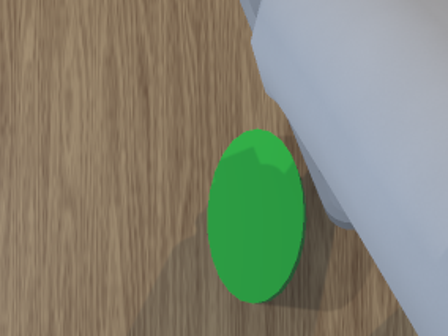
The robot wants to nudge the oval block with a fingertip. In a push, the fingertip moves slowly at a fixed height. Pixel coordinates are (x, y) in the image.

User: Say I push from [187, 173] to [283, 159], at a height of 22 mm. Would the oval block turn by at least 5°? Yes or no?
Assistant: Yes
